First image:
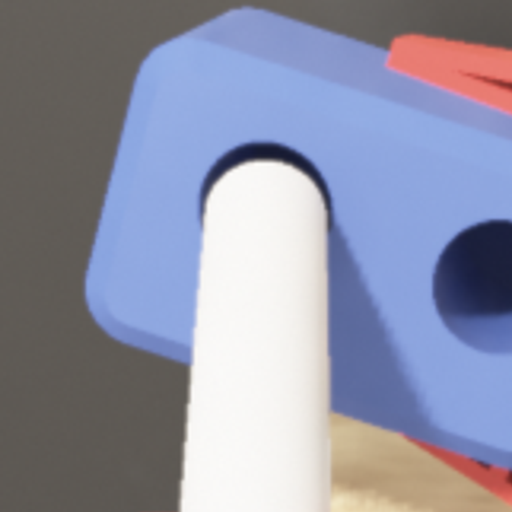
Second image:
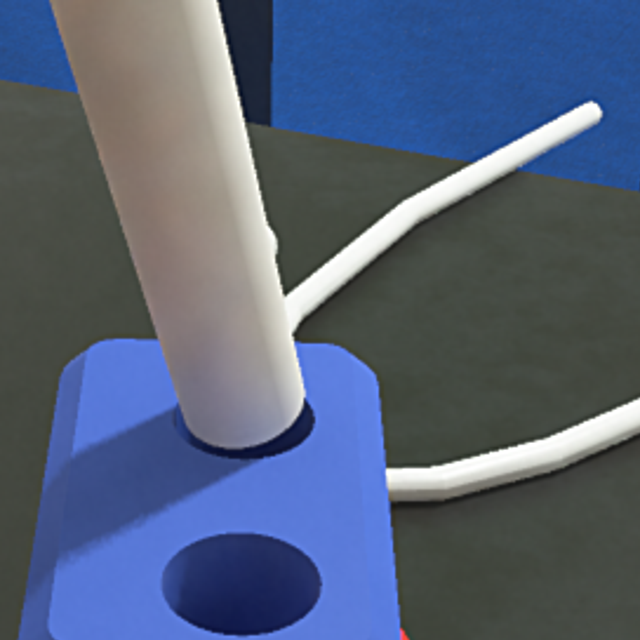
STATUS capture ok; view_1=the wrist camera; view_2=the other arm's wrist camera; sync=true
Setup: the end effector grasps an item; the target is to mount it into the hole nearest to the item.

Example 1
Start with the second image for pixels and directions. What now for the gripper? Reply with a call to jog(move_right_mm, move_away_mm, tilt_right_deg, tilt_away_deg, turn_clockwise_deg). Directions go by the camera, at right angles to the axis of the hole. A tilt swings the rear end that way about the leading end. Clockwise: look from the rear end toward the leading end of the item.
jog(0.1, 0.5, 11, 14, 0)
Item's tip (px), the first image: [265, 217]
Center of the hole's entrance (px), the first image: [265, 210]
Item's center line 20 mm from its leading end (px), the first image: [262, 324]
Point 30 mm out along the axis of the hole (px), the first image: [189, 283]
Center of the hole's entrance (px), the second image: [243, 417]
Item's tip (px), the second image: [243, 400]
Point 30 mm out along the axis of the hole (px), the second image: [247, 75]
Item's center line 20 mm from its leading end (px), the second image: [193, 219]
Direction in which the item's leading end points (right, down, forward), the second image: [0.15, 0.54, 0.83]
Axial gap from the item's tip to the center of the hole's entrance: 2 mm
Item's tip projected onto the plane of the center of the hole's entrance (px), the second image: [242, 420]
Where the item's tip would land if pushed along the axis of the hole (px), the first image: [270, 213]
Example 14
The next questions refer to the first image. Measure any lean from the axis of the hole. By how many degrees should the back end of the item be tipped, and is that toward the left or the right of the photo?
10°, toward the left.
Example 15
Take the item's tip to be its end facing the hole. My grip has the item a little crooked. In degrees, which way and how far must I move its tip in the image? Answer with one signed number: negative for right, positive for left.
-10°
